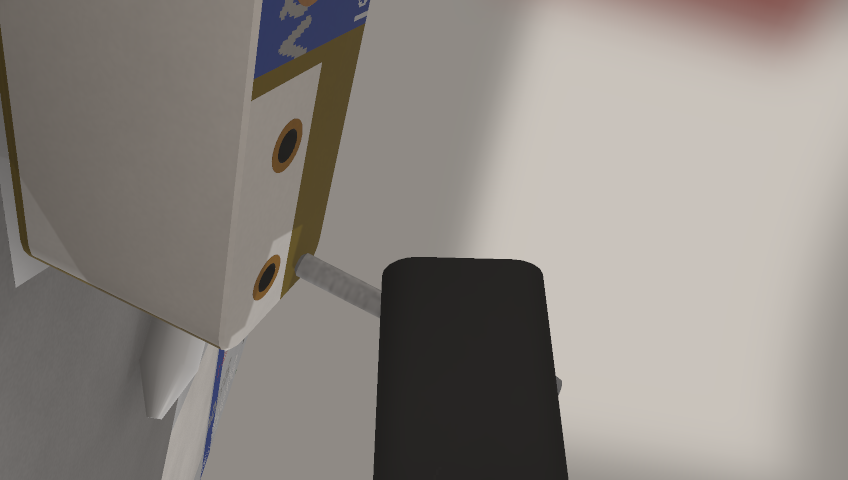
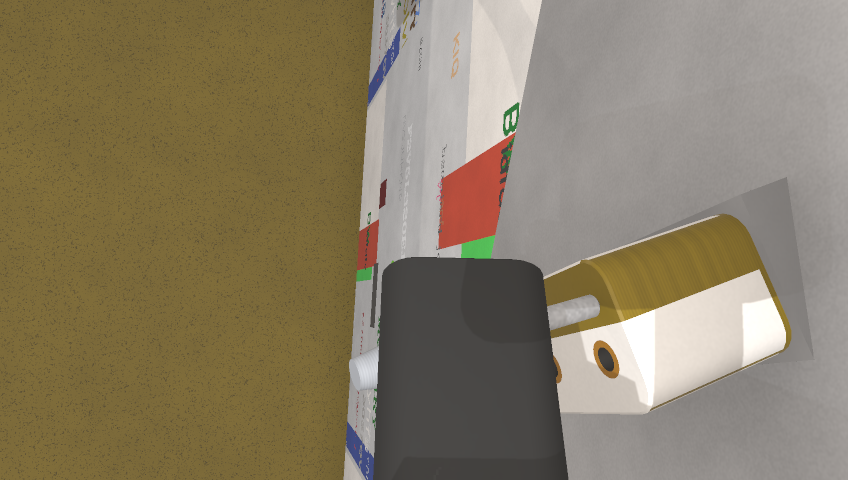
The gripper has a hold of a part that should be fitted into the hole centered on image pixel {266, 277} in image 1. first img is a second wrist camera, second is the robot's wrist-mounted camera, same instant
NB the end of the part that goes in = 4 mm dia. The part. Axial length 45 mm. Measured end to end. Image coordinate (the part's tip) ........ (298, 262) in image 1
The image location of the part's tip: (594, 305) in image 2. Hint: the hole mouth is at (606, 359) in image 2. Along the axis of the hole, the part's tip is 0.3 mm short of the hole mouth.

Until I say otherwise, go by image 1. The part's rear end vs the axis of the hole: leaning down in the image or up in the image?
Down

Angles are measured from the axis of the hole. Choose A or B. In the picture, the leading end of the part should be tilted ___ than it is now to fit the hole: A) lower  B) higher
A

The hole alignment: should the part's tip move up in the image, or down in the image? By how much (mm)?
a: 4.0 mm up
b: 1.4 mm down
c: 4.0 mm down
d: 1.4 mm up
c

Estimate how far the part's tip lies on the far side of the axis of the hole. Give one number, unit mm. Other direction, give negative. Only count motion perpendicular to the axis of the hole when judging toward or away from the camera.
9.7

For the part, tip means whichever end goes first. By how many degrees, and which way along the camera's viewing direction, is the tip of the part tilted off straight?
7° toward the camera
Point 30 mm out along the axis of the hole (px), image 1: (460, 367)
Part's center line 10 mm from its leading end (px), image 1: (355, 291)
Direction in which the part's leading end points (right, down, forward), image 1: [-0.89, -0.45, 0.02]
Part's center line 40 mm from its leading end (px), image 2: (386, 365)
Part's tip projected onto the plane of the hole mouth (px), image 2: (596, 304)
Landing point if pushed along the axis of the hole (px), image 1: (297, 261)
